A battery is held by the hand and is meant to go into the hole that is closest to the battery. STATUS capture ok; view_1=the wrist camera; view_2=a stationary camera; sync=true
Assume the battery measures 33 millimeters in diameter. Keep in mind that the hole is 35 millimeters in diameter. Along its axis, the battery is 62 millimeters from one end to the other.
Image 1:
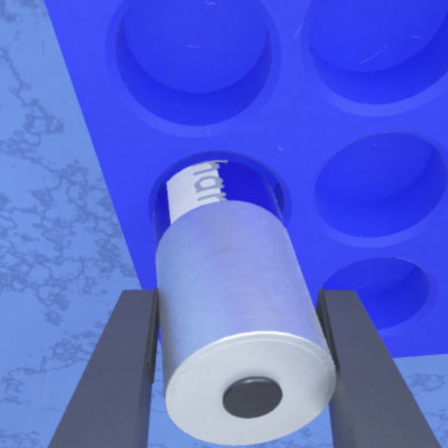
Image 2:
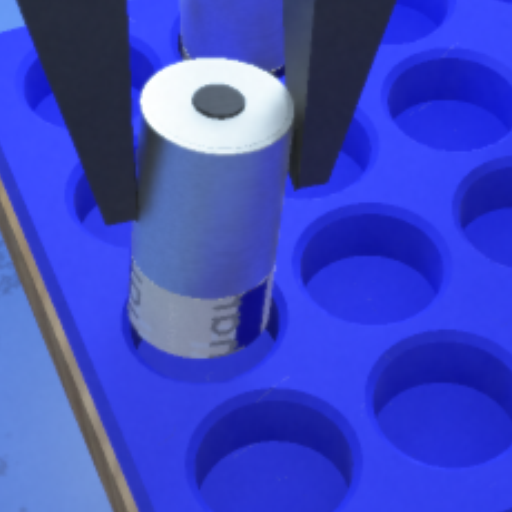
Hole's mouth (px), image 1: [220, 210]
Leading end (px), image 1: [215, 214]
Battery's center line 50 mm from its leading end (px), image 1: [243, 352]
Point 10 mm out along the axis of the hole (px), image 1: [220, 235]
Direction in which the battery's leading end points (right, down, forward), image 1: [-0.12, -0.63, 0.77]
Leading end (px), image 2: [198, 308]
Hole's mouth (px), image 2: [205, 317]
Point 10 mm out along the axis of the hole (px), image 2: [203, 290]
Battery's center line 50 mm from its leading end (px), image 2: [214, 143]
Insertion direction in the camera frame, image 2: [-0.05, 0.71, 0.70]
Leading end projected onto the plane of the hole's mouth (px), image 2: [198, 315]
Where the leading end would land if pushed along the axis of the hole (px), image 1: [215, 208]

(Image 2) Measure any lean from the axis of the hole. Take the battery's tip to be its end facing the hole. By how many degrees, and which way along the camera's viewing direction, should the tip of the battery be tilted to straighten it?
7.0° away from the camera

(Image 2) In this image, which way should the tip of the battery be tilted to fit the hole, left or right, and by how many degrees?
Right, 5.8 degrees

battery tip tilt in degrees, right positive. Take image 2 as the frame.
-5.8

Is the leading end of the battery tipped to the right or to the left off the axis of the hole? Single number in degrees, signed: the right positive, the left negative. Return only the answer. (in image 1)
-7.0

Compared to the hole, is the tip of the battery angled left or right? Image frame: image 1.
Left.
